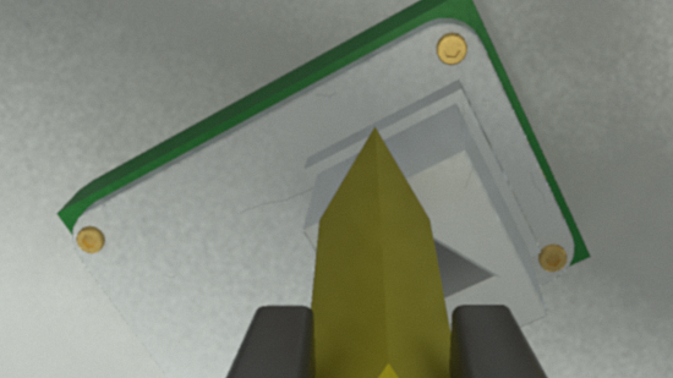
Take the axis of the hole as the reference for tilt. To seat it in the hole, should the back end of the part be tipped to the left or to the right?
left
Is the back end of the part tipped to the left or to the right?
right
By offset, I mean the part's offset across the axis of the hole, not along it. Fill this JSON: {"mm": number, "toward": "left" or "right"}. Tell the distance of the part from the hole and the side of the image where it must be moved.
{"mm": 9.0, "toward": "right"}
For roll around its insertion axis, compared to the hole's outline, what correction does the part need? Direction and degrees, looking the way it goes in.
Counterclockwise 28°
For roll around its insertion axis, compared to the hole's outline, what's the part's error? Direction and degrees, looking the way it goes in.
Clockwise 28°
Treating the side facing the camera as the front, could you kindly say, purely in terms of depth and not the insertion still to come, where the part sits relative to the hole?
In front of it
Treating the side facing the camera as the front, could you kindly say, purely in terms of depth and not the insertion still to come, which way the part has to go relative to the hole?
Toward the back
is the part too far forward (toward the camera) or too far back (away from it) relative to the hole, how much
too far forward, 15.9 mm
